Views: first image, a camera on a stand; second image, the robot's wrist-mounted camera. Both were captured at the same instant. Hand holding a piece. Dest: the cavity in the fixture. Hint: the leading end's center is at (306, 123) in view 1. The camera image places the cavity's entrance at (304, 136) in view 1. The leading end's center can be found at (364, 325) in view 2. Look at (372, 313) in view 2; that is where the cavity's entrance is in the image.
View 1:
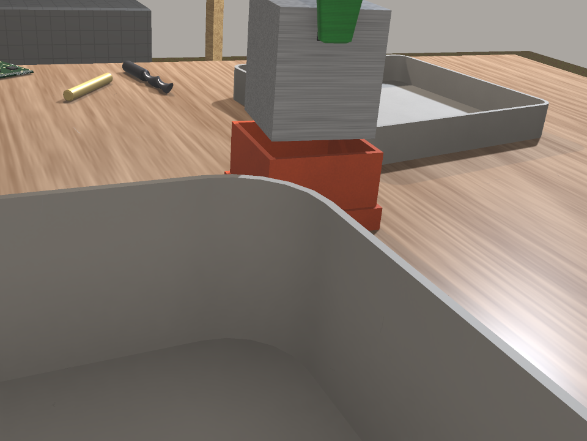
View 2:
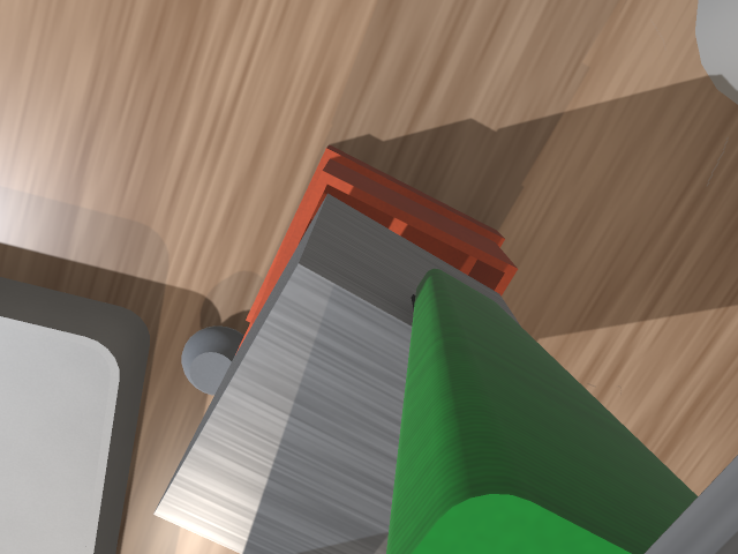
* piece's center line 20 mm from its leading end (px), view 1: (310, 77)
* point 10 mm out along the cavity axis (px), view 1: (306, 113)
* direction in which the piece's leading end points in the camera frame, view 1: [-0.07, 0.90, 0.42]
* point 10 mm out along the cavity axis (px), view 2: (373, 330)
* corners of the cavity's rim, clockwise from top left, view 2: (327, 184), (505, 272), (412, 425), (246, 352)
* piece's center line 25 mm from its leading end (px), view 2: (363, 378)
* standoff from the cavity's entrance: 5 mm
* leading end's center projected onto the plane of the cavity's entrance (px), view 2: (364, 317)
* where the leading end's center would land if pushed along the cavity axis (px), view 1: (306, 134)
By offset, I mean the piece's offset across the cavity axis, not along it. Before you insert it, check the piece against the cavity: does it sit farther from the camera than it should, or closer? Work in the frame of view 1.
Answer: Farther
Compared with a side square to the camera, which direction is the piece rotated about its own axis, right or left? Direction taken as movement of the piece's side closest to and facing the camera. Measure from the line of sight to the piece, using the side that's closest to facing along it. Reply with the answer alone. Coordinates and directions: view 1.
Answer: right
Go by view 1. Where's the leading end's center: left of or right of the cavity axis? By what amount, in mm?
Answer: 0 mm
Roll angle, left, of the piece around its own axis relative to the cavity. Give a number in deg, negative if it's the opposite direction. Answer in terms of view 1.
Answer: 4
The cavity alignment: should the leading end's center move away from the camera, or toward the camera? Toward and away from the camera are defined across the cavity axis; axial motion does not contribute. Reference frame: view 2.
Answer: toward
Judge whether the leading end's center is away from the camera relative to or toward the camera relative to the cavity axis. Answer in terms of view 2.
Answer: away
